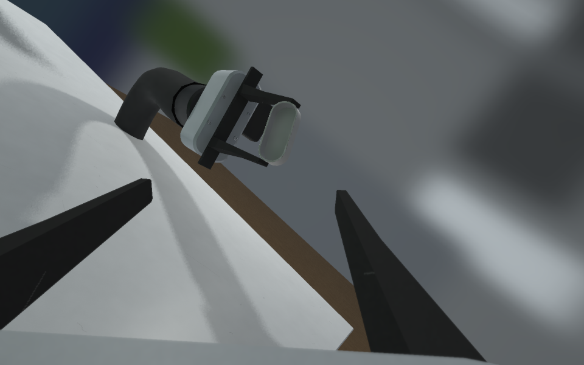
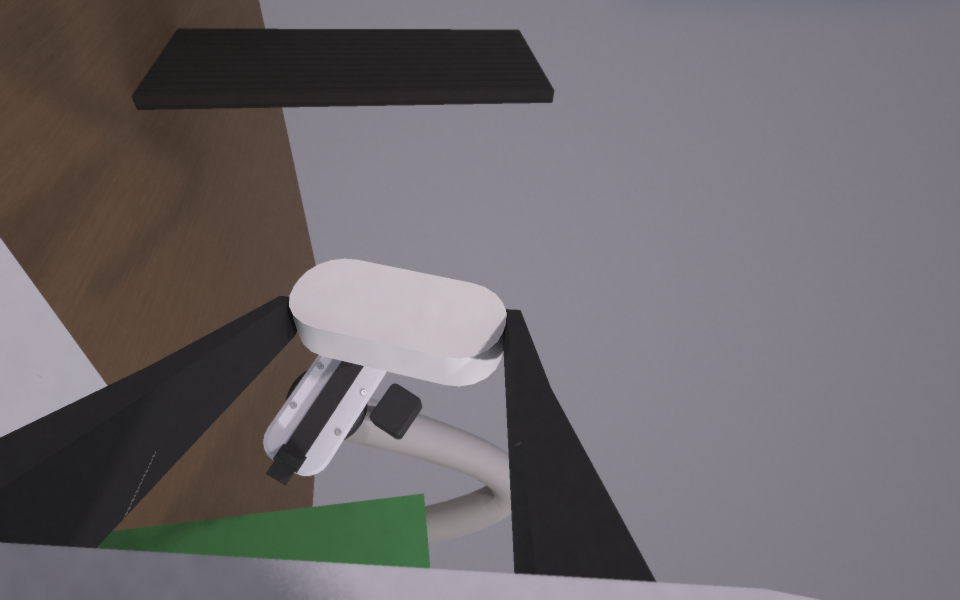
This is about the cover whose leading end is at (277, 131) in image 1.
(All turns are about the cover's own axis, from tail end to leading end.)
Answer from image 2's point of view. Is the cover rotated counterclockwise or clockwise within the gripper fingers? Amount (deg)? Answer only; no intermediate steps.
Clockwise, 12°
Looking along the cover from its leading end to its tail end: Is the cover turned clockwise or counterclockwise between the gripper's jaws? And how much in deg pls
Counterclockwise, 12°
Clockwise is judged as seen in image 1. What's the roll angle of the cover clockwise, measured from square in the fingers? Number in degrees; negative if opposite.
-12
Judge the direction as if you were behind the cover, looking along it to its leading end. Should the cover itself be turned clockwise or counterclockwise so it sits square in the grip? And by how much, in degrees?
Counterclockwise, 12°
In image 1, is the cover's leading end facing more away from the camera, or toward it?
Toward
